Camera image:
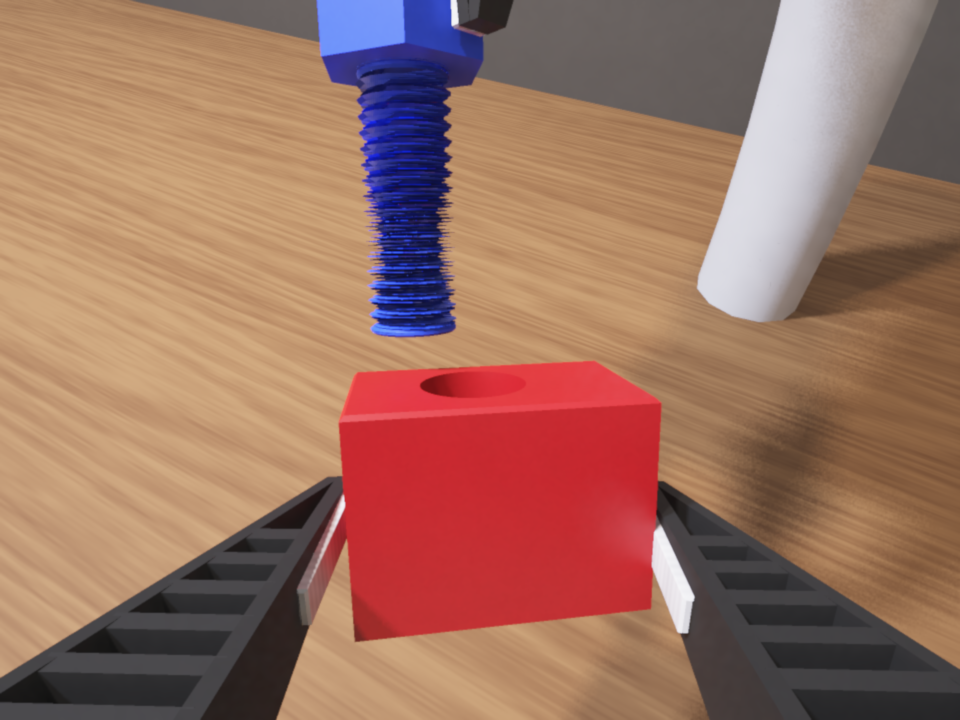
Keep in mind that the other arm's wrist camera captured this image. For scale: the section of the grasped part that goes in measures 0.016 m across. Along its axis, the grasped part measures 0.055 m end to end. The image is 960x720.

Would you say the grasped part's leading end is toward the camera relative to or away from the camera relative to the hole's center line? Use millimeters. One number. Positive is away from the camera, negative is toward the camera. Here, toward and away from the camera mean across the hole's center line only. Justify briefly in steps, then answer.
Tip at [414, 330], hole at [473, 383]
Gap along the axis ≈ 6.8 mm
Pushed straight in, it lands at [415, 366]
Its miss has a component of 18.7 px away from the camera
Scale that way ≈ 1.33 px/mm
Offset = 18.7 / 1.33 = 14.1 mm
=> 14.1
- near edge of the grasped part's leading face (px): [412, 337]
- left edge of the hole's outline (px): [419, 385]
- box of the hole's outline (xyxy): [419, 371, 526, 398]
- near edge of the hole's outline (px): [476, 397]
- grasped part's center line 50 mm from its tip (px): [401, 31]
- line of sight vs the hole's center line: 76°
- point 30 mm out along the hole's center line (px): [468, 191]
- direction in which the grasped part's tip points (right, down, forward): [0.02, 0.98, 0.21]
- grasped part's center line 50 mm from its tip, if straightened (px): [401, 31]
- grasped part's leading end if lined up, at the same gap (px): [472, 342]
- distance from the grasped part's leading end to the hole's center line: 17.1 mm
